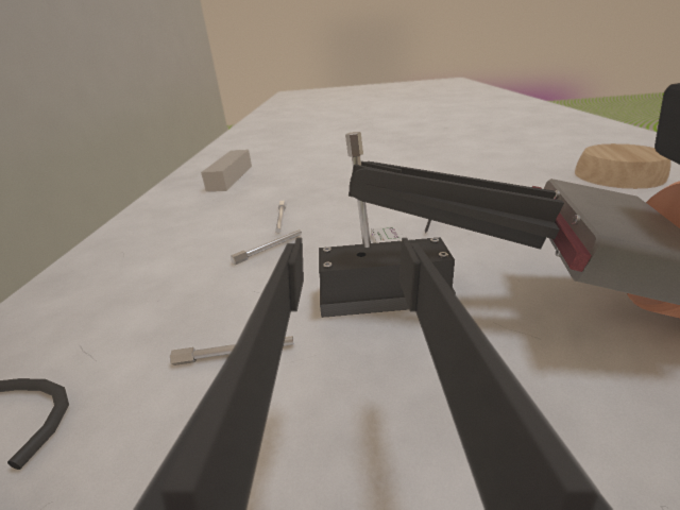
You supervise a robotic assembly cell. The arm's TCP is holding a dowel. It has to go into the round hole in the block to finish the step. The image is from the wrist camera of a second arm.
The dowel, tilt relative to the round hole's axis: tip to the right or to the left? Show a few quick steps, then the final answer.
Tip at [367, 246]
50 mm back along its center line: [357, 165]
If it were straight, that would be at [363, 166]
The difference has a component of 6.6 px to the left
At about 1.79 px/mm, that's 6.6 / 1.79 = 3.7 mm
Its rear end leans asin(3.7 / 50) = 4° that way, so its tip points to the right
Answer: right

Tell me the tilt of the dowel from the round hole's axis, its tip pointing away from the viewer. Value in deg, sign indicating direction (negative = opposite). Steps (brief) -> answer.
If it were straight, the dowel would be seen about 62° from end-on
It's seen about 66° from end-on
Its rear end leans 66 - 62 = 4° away from the viewer, so its tip points toward the viewer
Answer: -4

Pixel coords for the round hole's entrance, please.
[361, 254]

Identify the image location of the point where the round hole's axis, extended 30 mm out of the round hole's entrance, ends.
[359, 210]

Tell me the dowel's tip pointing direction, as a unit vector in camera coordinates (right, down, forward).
[0.14, 0.90, 0.42]

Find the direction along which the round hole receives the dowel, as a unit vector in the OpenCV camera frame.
[0.07, 0.87, 0.49]

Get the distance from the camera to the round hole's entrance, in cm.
23.8 cm

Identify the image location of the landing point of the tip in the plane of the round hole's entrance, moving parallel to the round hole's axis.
[367, 255]
